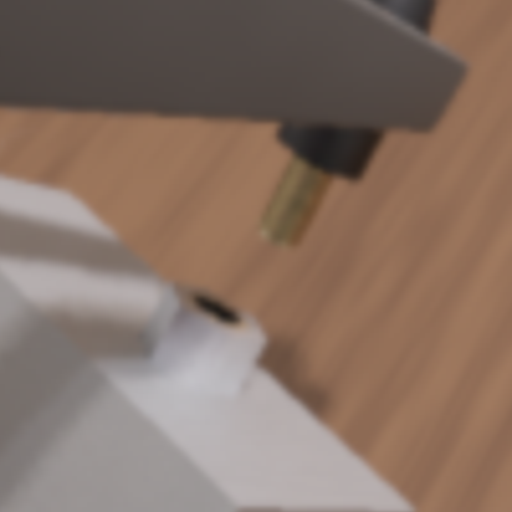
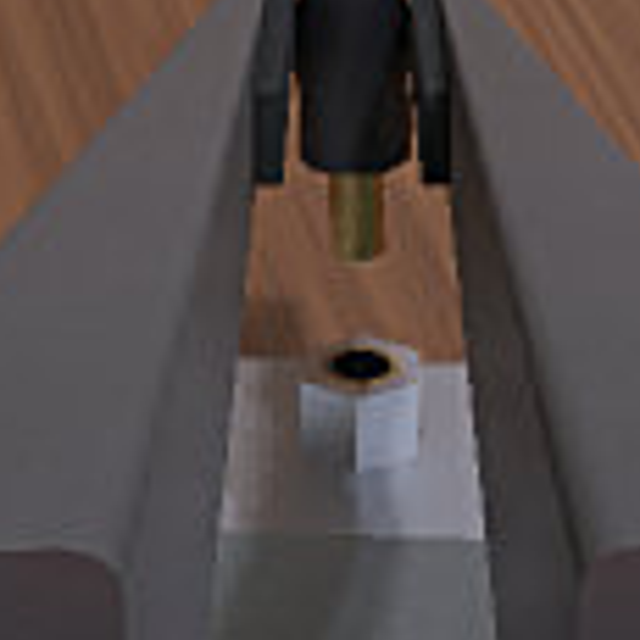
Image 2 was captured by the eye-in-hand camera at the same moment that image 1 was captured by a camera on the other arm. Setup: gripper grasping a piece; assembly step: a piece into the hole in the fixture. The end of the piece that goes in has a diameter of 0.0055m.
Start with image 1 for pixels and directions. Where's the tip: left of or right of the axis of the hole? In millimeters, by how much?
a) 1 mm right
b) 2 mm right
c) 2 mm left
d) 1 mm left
b
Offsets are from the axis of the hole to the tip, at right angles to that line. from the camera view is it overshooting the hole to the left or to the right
to the right
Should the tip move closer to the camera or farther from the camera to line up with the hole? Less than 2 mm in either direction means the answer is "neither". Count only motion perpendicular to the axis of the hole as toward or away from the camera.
Closer
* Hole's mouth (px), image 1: (218, 311)
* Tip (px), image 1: (275, 240)
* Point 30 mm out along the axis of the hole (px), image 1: (344, 86)
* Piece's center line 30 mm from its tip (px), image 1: (396, 6)
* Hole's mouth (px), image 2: (360, 365)
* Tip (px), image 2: (358, 255)
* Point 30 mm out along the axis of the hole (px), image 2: (361, 78)
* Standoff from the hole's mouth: 10 mm
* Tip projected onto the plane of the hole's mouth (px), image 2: (358, 348)
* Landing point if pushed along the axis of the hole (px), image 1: (235, 312)
